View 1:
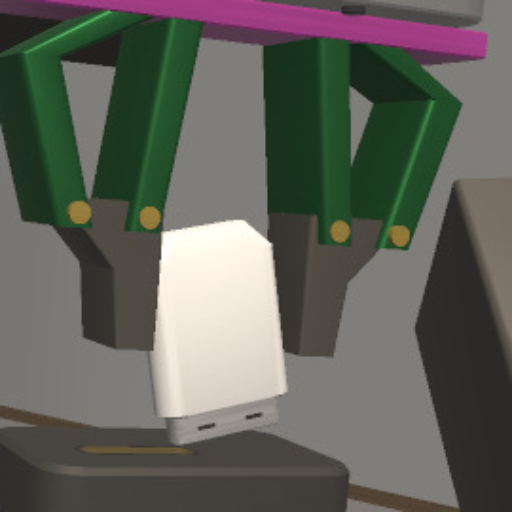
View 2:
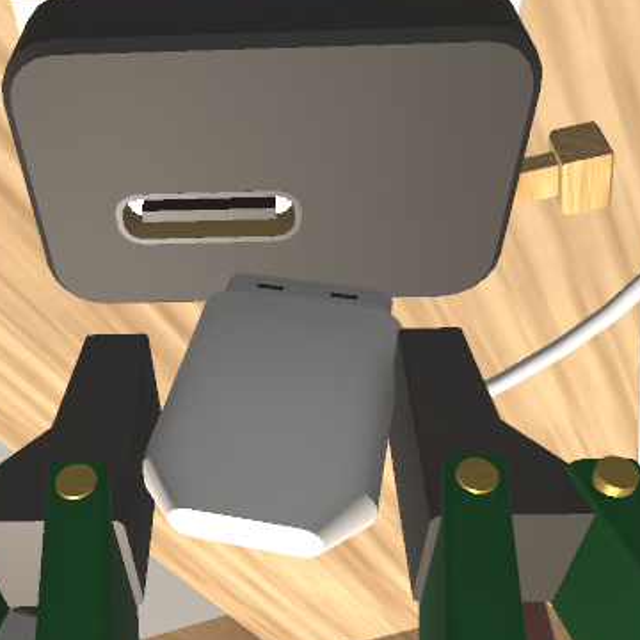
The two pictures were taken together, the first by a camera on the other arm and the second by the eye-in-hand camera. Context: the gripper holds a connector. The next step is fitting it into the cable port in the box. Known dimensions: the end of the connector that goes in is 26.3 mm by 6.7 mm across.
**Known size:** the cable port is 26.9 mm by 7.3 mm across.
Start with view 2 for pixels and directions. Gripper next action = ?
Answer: Swing the connector's back end 13° right, pivoting on its leading end. Shift the connector 15.9 mm left and 10.2 mm closer to the camera. Then slide it straight in.
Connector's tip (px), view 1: [224, 431]
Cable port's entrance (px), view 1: [137, 450]
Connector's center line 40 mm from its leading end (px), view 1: [204, 251]
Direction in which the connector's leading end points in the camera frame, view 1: [0.13, 0.98, 0.15]
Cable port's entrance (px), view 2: [208, 218]
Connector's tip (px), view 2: [309, 295]
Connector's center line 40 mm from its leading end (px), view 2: [253, 498]
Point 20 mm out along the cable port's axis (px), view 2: [202, 302]
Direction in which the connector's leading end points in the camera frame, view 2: [0.23, -0.72, 0.65]
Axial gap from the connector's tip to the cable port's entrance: 6.6 mm
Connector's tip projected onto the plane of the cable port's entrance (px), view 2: [307, 269]
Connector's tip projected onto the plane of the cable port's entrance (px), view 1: [222, 461]

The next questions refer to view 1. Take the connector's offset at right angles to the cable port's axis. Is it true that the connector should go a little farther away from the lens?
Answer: Yes

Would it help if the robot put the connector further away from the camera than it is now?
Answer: Yes
